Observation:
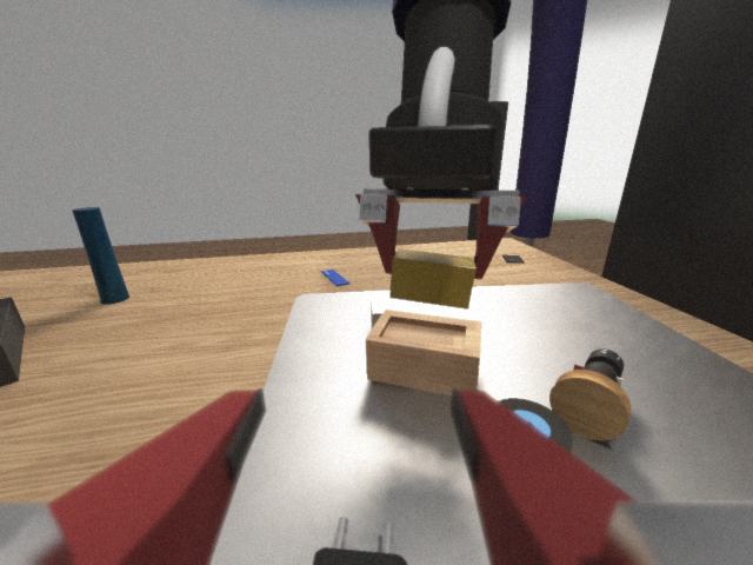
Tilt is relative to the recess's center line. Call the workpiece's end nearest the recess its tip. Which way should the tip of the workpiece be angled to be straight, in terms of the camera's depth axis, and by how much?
Away from the camera, 3°
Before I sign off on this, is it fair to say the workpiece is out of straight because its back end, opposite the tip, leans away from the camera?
Yes
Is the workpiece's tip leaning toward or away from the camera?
It's leaning toward the camera.
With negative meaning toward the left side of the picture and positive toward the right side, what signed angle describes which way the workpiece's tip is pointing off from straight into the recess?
-4°
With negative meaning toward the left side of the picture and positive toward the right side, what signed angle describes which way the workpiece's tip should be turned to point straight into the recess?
+4°
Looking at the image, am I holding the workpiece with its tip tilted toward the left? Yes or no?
Yes
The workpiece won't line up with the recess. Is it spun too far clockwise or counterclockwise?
It's spun 6° too far counterclockwise.
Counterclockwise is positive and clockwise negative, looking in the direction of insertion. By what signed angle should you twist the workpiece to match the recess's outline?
-6°
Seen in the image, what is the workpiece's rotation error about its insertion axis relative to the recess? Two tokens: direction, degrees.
anticlockwise 6
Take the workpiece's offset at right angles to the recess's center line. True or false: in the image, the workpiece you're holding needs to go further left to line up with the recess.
True
